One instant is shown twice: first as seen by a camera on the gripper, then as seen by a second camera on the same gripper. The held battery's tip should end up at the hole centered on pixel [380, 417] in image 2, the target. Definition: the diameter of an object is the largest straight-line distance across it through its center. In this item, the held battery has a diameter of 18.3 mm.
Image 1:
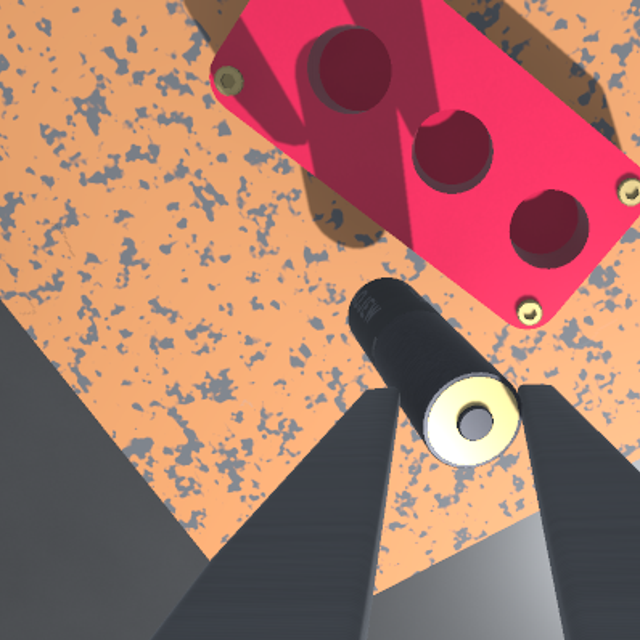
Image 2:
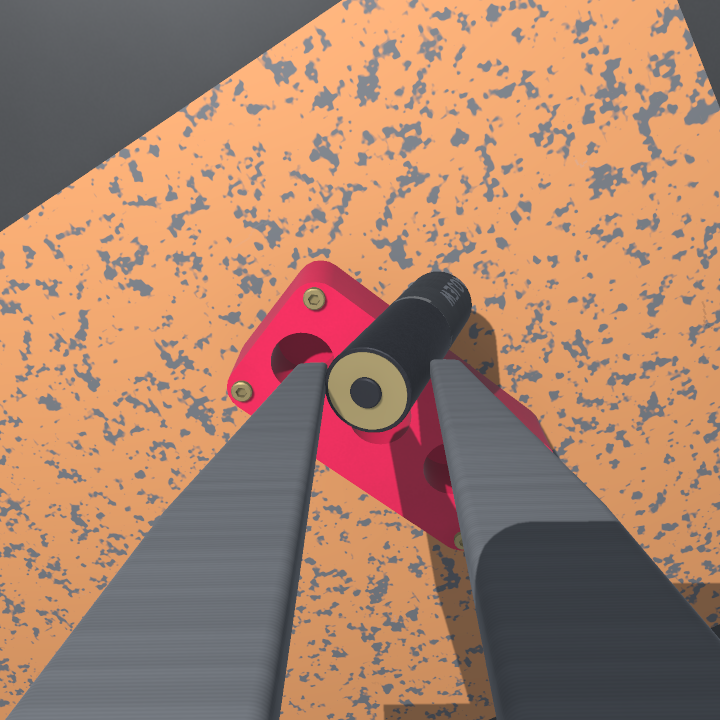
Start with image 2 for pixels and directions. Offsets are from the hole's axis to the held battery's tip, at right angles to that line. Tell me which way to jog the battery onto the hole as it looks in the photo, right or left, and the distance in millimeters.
Left, 20.9 millimeters
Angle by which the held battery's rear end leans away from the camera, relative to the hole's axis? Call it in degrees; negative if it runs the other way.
-4
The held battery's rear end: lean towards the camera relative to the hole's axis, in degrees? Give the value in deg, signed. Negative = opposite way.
+4
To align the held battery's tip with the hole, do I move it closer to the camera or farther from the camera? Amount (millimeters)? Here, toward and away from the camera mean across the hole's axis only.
34.8 mm farther
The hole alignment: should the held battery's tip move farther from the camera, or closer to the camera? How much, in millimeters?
34.8 mm farther
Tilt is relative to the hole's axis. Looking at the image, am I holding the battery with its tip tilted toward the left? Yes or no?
No
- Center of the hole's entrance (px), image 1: (452, 152)
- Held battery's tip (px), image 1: (385, 314)
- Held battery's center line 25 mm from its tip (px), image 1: (412, 347)
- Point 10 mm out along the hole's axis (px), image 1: (452, 156)
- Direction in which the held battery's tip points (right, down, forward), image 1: [-0.29, -0.36, 0.89]
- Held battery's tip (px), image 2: (439, 303)
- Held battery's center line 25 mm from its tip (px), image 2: (416, 330)
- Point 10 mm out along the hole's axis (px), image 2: (380, 432)
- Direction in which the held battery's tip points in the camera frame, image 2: [0.32, -0.34, 0.89]
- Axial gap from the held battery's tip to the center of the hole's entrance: 3.8 mm
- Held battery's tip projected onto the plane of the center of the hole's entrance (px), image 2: (438, 299)
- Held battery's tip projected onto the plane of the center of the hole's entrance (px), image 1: (386, 309)
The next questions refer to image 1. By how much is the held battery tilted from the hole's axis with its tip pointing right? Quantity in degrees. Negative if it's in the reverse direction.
-18
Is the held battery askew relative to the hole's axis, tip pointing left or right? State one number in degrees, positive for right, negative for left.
-18
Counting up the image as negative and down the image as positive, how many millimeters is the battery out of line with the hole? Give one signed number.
+37.3 mm
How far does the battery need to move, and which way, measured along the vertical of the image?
37.3 mm toward the top
